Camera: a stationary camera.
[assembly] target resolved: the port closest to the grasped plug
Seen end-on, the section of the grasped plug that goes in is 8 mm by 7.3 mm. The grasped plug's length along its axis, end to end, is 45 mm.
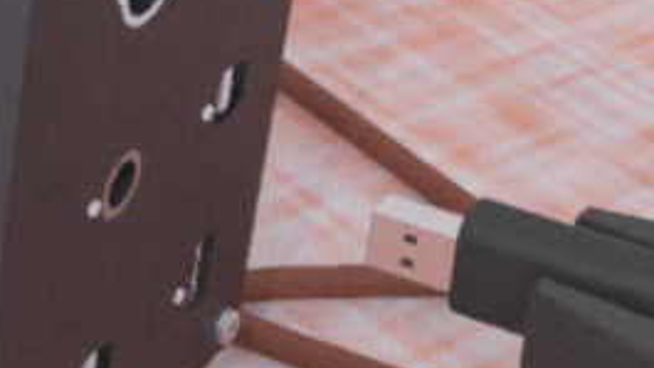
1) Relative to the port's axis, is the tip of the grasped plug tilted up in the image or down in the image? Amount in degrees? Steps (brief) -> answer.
Tip at (379, 224)
30 mm back along its center line: (597, 297)
If it were straight, that would be at (591, 315)
The difference has a component of 18.8 px up in the image
At about 8.05 px/mm, that's 18.8 / 8.05 = 2.3 mm
Its rear end leans asin(2.3 / 30) = 4° that way, so its tip points down in the image
=> 4 deg down
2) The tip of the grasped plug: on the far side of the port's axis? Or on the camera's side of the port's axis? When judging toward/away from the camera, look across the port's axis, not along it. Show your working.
Tip at (379, 224), port at (231, 91)
Gap along the axis ≈ 28.0 mm
Pushed straight in, it lands at (195, 146)
Its miss has a component of 12.0 px towards the camera
Scale that way ≈ 2.59 px/mm
Offset = 12.0 / 2.59 = 4.6 mm
=> Camera's side
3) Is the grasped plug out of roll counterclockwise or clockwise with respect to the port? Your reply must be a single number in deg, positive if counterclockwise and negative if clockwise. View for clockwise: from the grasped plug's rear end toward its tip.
-1
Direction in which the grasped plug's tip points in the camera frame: [-0.90, -0.24, 0.36]
